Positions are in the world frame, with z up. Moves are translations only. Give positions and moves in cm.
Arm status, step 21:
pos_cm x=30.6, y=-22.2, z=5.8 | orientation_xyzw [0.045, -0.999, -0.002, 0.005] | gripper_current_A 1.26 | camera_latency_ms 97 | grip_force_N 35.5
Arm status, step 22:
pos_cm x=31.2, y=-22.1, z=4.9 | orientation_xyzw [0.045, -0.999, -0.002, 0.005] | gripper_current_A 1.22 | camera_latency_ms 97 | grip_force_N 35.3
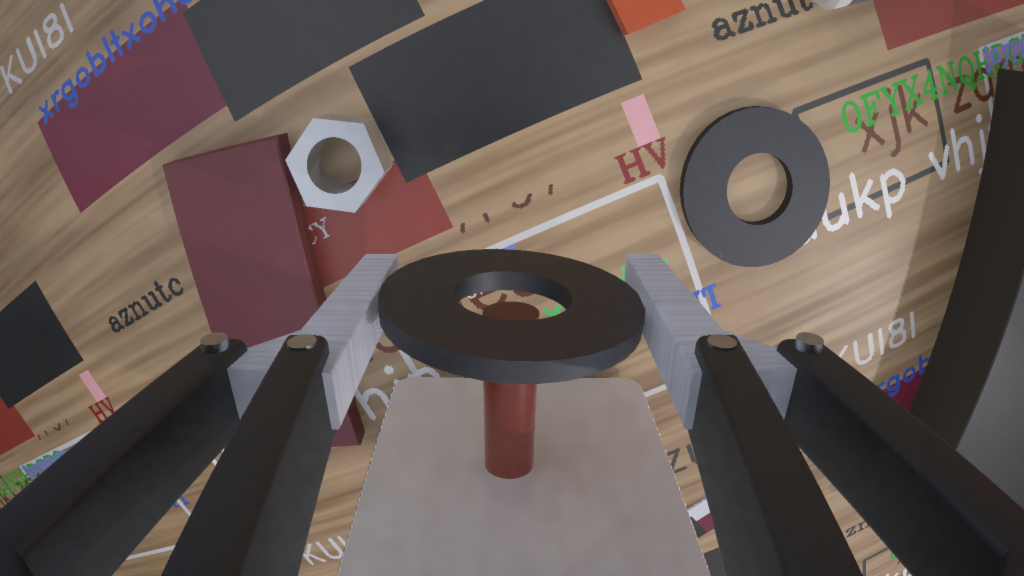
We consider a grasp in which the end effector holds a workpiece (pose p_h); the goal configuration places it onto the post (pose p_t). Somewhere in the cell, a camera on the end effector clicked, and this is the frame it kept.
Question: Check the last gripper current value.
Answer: 1.22 A
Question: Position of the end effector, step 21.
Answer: x=30.6, y=-22.2, z=5.8
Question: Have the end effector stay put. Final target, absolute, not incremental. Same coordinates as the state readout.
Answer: x=31.2, y=-22.1, z=4.9
